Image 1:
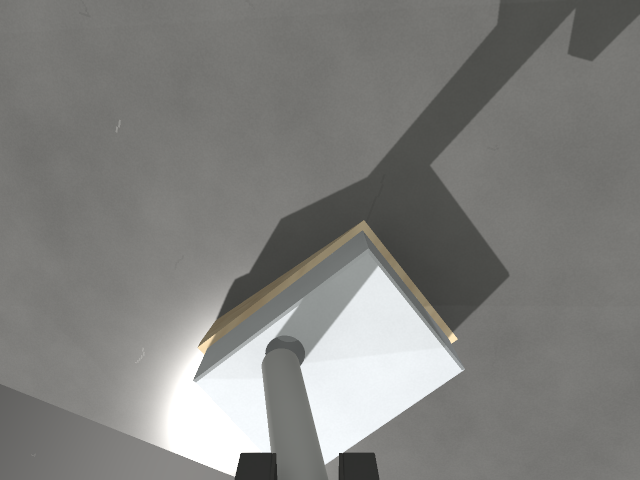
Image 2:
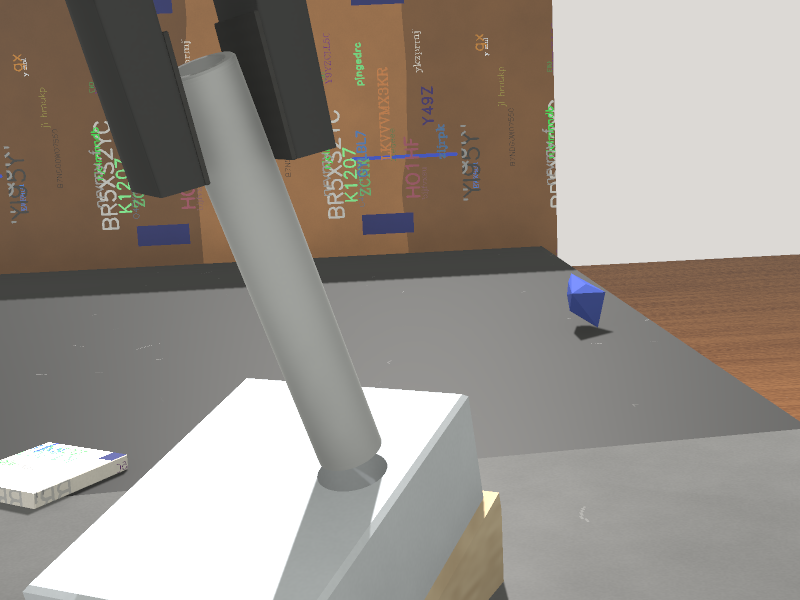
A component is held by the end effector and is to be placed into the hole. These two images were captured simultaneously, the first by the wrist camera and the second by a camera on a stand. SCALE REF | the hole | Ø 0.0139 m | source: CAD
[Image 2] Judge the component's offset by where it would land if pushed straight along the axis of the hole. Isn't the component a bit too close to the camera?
No
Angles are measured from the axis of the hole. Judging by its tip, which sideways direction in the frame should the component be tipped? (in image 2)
Left
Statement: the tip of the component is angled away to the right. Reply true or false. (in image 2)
true
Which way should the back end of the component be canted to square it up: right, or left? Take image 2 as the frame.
It should be canted right.
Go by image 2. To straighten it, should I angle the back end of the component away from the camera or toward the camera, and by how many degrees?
Away from the camera, 2 degrees
